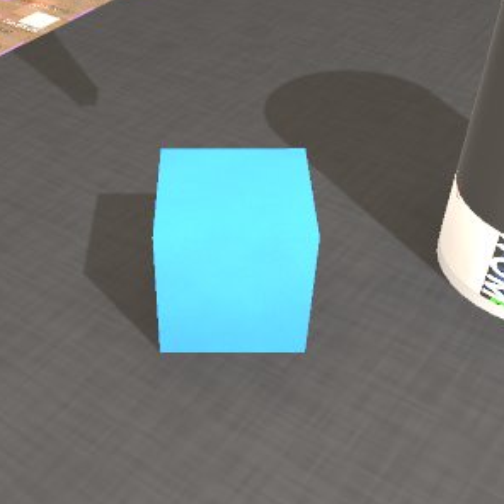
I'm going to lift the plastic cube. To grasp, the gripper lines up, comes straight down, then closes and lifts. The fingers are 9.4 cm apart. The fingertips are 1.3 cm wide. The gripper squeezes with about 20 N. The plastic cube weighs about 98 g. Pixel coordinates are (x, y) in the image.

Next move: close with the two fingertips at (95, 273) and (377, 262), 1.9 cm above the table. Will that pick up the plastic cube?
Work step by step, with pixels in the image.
Way in: clear.
The fingers overlap it by 2.9 cm from their tips.
Width at the pads: 4.8 cm
Once gripped, the pads press on it head-on.
Weight: about 98 g
Center of mass: (232, 250), 0.3 cm horizontally from the middle of where it's gripped
The pads can hold that.
Answer: Yes
